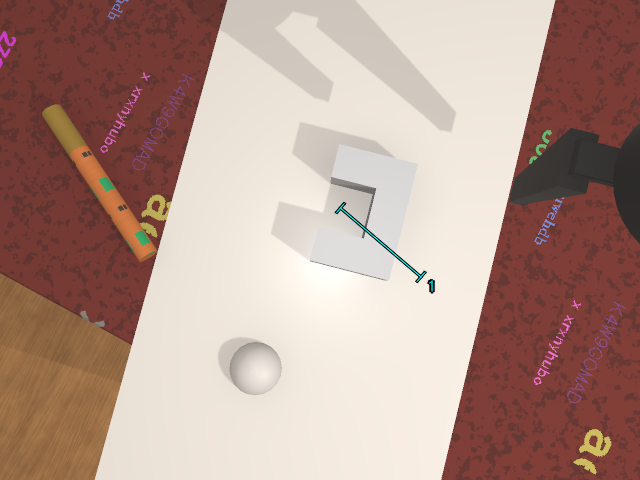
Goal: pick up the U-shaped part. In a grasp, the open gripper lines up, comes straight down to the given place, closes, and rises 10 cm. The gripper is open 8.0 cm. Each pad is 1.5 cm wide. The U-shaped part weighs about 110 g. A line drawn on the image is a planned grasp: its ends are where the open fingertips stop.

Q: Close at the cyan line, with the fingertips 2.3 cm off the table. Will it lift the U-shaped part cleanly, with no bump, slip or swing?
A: Yes

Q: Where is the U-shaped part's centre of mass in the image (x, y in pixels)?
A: (367, 215)
